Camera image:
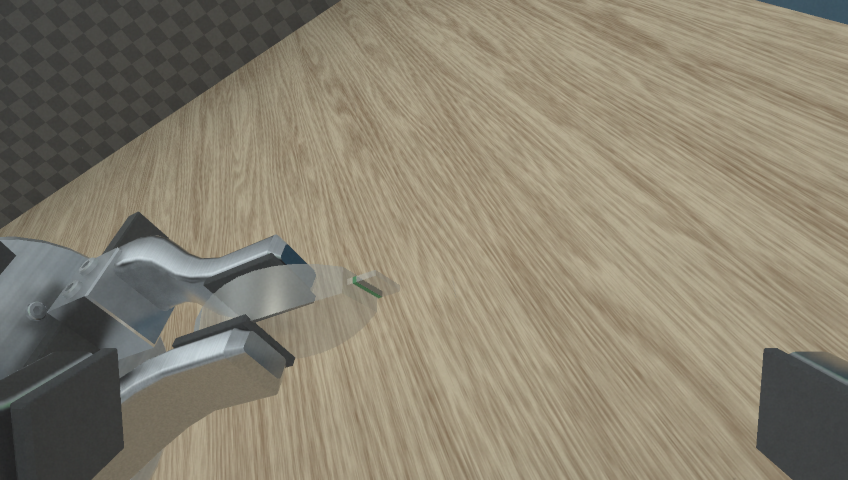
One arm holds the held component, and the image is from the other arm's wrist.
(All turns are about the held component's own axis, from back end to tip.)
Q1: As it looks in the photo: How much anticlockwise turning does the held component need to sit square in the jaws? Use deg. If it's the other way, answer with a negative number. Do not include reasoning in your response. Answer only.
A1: -18
